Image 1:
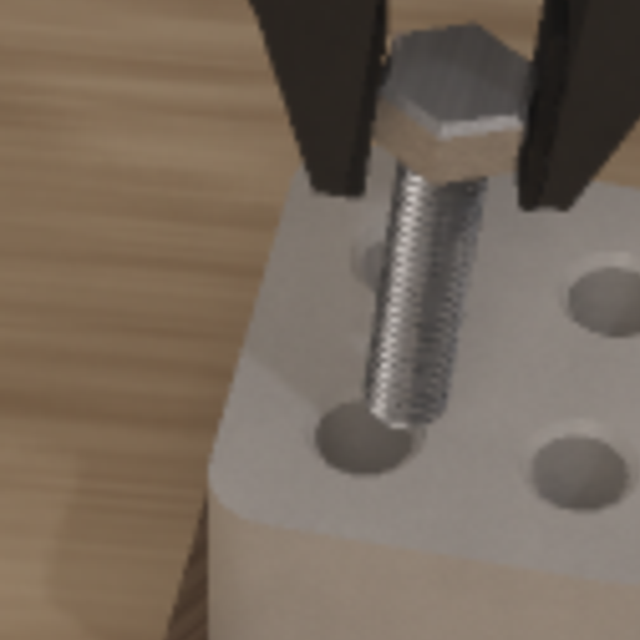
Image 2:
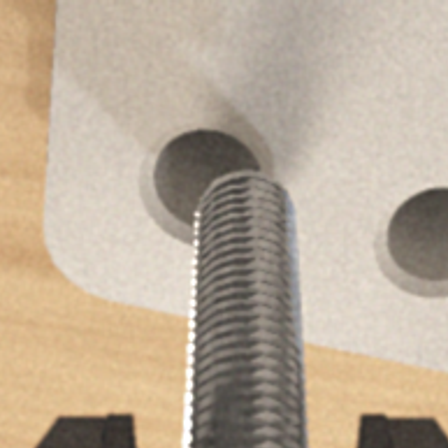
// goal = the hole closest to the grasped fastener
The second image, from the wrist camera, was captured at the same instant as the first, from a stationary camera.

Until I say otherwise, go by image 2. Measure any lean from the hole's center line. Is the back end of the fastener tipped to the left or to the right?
right
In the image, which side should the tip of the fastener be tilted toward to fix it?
Right
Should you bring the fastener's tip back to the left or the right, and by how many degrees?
The right, 4°
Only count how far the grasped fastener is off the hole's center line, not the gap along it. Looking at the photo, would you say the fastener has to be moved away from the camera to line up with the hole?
Yes
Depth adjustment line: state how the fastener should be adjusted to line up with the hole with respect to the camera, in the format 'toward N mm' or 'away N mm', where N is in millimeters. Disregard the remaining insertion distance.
away 1 mm
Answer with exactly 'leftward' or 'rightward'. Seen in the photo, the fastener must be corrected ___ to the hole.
leftward
